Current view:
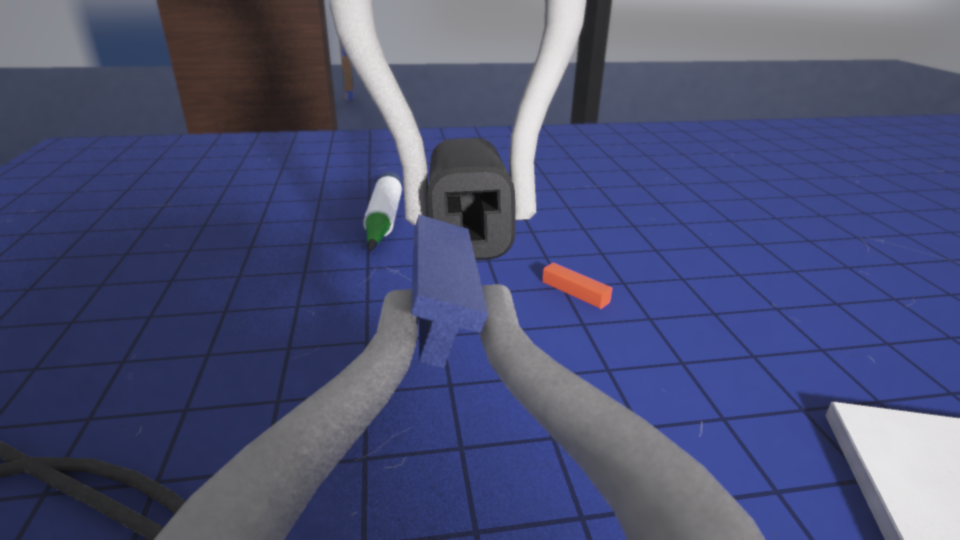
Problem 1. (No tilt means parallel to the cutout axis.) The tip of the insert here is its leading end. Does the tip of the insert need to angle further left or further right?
Further right
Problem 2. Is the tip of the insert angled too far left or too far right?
Too far left
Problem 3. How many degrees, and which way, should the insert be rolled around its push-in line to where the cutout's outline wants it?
21° counterclockwise.
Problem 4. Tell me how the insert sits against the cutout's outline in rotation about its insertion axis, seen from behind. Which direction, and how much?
Clockwise, 21 degrees
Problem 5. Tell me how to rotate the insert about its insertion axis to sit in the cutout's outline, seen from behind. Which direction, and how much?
Counterclockwise, 21 degrees
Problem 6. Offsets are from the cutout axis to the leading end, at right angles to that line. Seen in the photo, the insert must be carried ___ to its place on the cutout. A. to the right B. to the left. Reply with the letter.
A
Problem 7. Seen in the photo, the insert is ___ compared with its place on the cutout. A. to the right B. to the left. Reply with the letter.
B
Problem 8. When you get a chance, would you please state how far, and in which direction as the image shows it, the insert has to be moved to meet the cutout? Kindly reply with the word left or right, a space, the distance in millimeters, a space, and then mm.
right 10.9 mm
